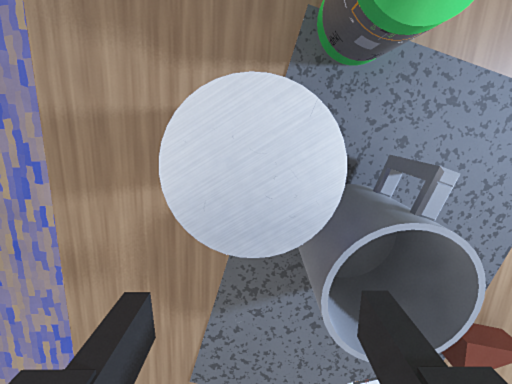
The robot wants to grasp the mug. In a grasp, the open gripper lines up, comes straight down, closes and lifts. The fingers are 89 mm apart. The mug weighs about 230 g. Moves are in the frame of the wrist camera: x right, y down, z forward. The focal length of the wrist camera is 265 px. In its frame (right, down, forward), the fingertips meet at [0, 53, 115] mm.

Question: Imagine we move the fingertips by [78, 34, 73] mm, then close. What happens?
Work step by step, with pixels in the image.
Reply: Open fingertips: [303, 314] and [428, 313]
Their height above the table: 48 mm
Way in: clear.
The fingers overlap it by 39 mm from their tips.
They meet a corner or a slope.
That's too steep for friction to hold.
Answer: It slips out as the fingers close.

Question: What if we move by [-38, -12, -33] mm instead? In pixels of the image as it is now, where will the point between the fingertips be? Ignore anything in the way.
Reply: [133, 323]

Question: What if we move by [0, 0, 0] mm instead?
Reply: [256, 313]

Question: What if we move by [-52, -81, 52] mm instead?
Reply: [173, 146]

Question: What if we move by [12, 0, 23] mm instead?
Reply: [279, 293]

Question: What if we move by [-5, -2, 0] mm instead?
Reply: [244, 308]

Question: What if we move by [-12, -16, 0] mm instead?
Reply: [228, 276]

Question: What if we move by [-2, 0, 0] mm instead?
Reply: [251, 314]
